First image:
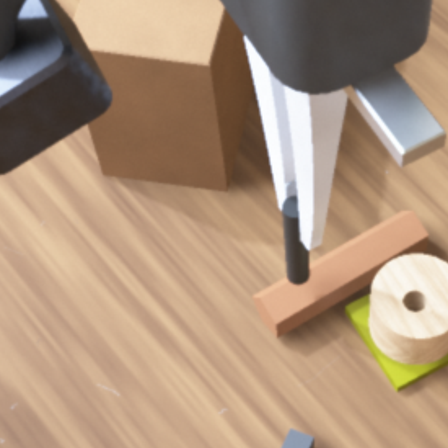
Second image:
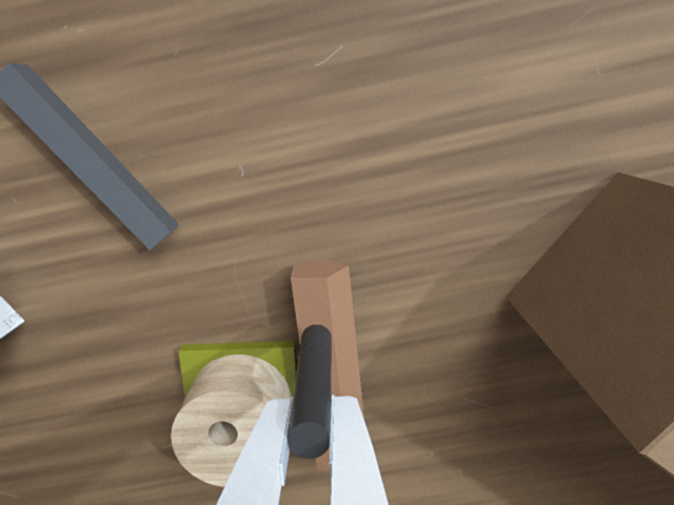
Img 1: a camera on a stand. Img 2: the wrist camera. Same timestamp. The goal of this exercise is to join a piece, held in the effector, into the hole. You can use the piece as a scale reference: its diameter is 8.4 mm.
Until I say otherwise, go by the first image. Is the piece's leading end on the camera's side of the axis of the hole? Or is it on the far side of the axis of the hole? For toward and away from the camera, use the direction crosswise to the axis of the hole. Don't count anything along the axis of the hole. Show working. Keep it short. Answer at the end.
The first image: leading end at (298, 274), hole at (414, 301)
The second image: leading end at (316, 338), hole at (223, 433)
Let g be the gap along the axis, d the offset away from the first image's camera, and s the offset to the right in the first image
s ≈ -41.6 mm
In the first image it looks 3.4 mm out along the axis: 0.48 g + 0.87 d + 0.1 s = 3.4
In the second image it looks 16.1 mm across the axis (right is positive): 0.98 d - 0.2 s = 16.1
Solving: g = 1.4 mm, d = 7.9 mm
=> Far side

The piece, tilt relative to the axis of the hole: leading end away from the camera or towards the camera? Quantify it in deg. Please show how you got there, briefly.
If it were straight, the piece would be seen about 30° from end-on
It's seen about 30° from end-on
Its rear end leans 30 - 30 = 0°
=> 0°

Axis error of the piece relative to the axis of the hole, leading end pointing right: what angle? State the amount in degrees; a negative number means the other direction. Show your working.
Leading end at (298, 274)
30 mm back along its center line: (295, 229)
If it were straight, that would be at (296, 229)
The difference has a component of 0.3 px left
At about 3.02 px/mm, that's 0.3 / 3.02 = 0.1 mm
Its rear end leans asin(0.1 / 30) = 0° that way
=> 0
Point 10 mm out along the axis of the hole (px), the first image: (416, 287)
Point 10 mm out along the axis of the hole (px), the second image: (215, 456)
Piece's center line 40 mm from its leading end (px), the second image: (309, 428)
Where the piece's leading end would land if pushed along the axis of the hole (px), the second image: (316, 336)
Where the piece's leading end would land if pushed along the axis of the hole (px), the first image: (298, 276)
